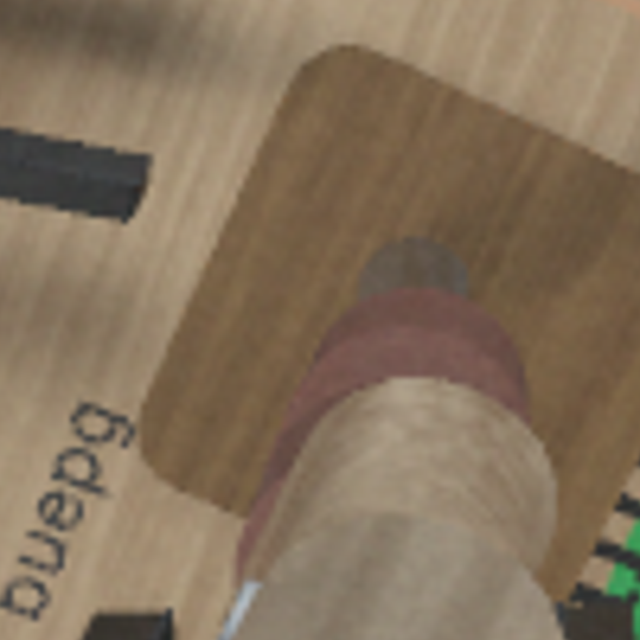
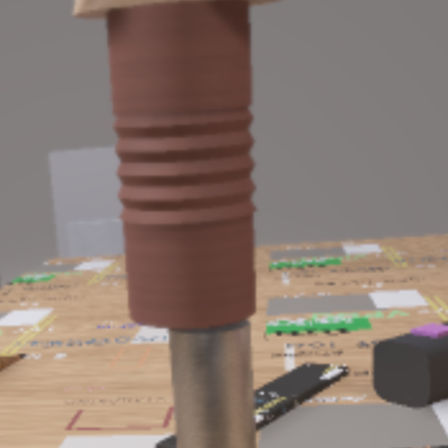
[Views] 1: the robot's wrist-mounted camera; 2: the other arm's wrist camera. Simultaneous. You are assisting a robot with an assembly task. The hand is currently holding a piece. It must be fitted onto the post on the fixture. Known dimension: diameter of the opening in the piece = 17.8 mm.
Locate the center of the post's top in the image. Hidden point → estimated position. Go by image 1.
(413, 412)
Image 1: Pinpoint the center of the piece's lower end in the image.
(417, 393)
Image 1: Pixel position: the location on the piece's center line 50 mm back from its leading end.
(389, 552)
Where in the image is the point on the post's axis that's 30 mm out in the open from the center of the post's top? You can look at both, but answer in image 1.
(413, 499)
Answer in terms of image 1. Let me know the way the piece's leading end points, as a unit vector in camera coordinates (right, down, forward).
[-0.02, -0.20, 0.98]
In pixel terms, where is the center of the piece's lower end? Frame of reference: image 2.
(192, 313)
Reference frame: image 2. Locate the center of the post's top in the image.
(208, 324)
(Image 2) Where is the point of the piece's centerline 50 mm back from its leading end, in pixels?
(179, 52)
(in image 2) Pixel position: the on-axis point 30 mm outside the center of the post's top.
(199, 173)
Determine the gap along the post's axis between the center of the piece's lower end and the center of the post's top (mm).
3 mm
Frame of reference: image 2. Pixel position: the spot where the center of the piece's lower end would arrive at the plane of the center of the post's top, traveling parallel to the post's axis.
(193, 326)
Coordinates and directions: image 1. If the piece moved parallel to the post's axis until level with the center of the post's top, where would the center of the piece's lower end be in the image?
(417, 386)
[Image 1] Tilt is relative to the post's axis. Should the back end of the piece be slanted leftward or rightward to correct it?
It should be slanted rightward.
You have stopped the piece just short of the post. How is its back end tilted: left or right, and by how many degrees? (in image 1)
Left, 3°
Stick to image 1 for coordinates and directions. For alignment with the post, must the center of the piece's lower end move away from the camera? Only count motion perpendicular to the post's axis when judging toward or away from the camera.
Yes
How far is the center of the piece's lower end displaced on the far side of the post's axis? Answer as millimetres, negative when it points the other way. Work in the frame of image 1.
-3
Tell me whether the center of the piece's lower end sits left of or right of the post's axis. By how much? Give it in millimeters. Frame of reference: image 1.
0 mm
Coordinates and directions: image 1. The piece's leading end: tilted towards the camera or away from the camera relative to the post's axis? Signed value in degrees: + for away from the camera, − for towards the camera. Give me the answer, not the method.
0
